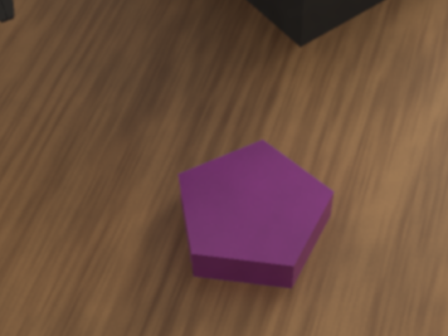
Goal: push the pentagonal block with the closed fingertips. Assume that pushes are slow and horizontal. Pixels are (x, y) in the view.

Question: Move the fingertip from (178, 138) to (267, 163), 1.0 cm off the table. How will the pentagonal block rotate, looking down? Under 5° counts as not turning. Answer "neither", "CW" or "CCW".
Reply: CW

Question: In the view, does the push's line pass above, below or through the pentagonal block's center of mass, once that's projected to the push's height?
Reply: Above it

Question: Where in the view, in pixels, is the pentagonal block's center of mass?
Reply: (251, 215)

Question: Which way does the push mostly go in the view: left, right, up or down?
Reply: right
